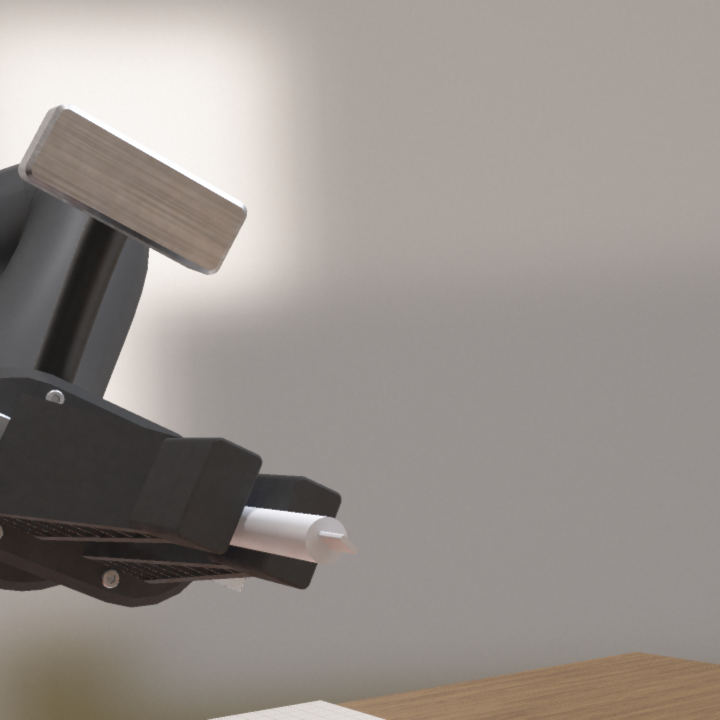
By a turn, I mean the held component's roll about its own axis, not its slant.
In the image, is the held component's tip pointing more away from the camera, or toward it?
toward
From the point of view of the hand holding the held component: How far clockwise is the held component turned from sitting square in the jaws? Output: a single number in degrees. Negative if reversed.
-18
